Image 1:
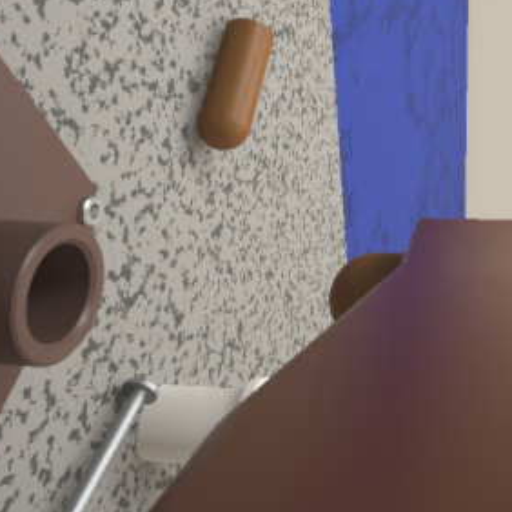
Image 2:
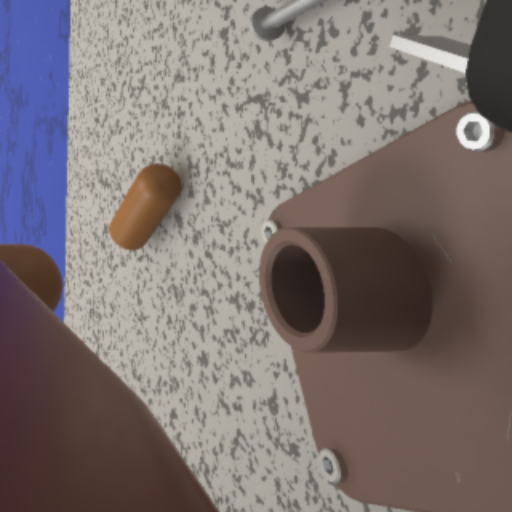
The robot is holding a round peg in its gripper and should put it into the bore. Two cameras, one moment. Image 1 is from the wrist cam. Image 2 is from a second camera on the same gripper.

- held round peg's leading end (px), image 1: [331, 297]
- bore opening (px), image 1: [64, 293]
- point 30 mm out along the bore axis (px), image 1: [266, 303]
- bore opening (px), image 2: [292, 288]
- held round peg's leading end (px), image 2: [61, 283]
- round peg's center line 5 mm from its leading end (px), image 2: [31, 283]
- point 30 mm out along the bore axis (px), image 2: [117, 289]
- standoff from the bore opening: 38.7 mm
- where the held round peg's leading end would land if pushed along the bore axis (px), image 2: [283, 281]
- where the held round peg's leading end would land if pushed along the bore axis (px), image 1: [75, 285]

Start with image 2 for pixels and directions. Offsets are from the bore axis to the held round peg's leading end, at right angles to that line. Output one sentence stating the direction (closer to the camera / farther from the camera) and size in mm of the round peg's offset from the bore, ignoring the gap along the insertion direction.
The round peg is 2.3 mm farther from the camera.

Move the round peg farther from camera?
No

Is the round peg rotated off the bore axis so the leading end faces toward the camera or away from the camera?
toward

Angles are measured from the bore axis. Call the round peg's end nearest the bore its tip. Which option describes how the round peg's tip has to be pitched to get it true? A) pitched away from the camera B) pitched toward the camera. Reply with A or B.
A

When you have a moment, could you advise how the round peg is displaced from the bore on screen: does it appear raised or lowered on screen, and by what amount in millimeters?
Raised, 1.1 mm
